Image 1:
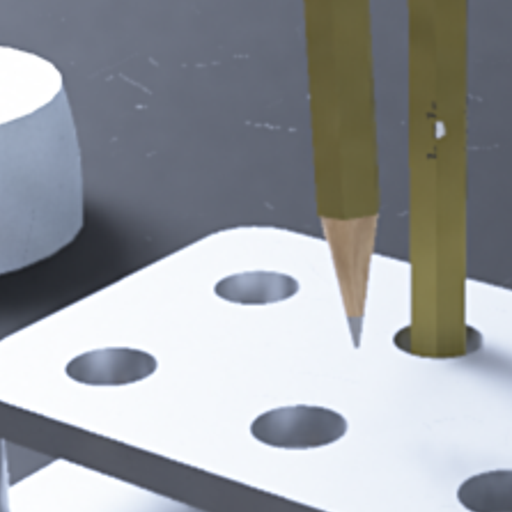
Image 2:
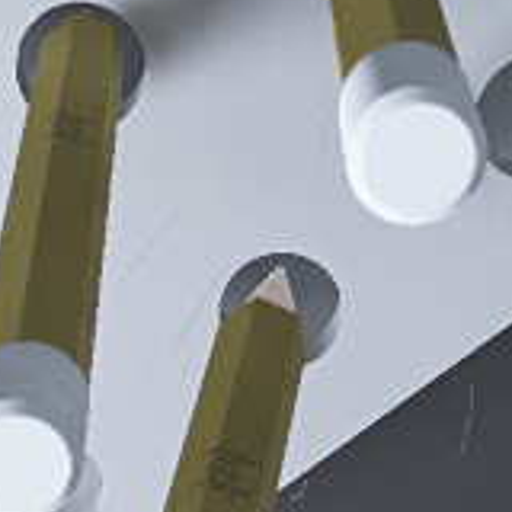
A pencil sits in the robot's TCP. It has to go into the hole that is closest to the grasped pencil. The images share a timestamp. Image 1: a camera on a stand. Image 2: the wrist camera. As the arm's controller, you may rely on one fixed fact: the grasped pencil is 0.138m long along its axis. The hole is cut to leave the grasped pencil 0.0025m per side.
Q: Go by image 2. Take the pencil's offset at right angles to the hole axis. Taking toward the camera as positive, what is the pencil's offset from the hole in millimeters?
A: 9.5 mm
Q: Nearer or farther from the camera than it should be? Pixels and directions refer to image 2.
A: nearer
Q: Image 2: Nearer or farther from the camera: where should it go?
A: farther
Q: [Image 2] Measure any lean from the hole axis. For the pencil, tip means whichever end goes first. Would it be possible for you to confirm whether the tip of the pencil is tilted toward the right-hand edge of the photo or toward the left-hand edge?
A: It is tilted toward the right-hand edge.
